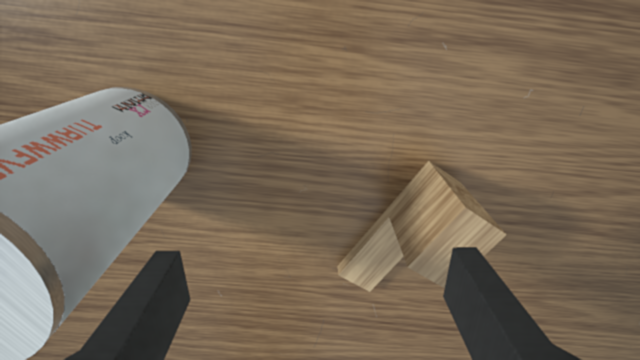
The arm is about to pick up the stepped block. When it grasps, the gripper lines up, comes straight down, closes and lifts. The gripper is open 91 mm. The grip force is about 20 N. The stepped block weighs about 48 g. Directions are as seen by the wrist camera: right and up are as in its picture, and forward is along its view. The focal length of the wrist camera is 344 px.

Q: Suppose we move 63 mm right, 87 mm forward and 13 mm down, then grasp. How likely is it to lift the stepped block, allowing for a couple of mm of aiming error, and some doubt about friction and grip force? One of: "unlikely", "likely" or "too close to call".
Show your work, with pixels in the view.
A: Open fingertips: [348, 256] and [499, 254]
Their height above the table: 29 mm
Way in: clear.
The fingers overlap it by 28 mm from their tips.
They meet a corner or a slope.
That's too steep for friction to hold.
Answer: unlikely

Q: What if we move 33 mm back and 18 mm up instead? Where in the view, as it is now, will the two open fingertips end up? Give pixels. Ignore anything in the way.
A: [134, 243] and [495, 239]

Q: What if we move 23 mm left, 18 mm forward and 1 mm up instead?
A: [145, 260] and [373, 258]

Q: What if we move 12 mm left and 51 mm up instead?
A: [152, 130] and [414, 128]

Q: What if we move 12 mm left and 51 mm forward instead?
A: [200, 247] and [384, 245]

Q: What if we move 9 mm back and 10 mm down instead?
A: [174, 315] and [458, 311]

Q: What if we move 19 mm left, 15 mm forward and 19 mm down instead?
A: [153, 313] and [386, 310]

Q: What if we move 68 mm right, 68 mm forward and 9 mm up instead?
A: [360, 225] and [526, 223]

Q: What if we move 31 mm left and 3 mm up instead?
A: [95, 268] and [357, 265]
